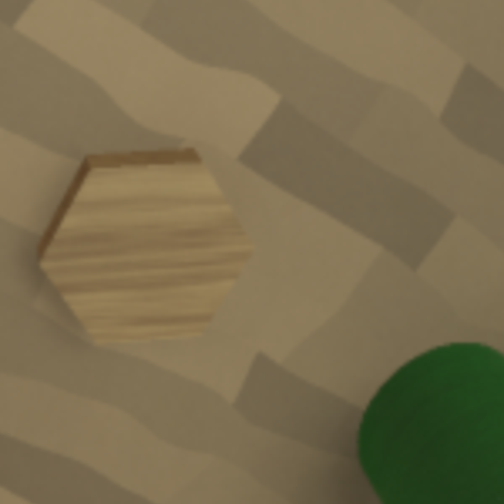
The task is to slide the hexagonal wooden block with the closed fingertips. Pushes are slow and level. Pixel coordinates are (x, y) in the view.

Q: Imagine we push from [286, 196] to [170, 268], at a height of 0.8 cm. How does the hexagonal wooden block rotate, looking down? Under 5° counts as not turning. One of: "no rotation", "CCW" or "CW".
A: CW
